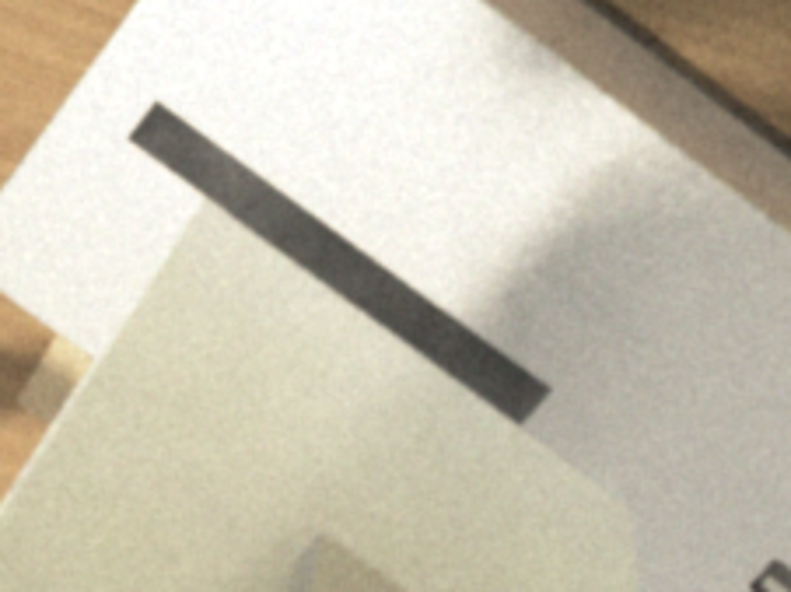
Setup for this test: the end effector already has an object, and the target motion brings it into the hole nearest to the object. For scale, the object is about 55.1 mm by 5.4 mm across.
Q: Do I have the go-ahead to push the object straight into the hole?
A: No. Shift the object 9.4 mm to the left and 3.8 mm nearer to the camera. Then guide it straight in.
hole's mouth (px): (341, 265)
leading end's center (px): (404, 373)
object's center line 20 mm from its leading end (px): (384, 473)
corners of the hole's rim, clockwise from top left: (155, 97), (553, 389), (520, 427), (125, 139)
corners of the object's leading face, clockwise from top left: (204, 197), (629, 507), (597, 542), (175, 236)
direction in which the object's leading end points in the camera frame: [0.07, -0.23, 0.97]
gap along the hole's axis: 14.7 mm
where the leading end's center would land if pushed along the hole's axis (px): (414, 316)
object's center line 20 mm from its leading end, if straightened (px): (388, 469)
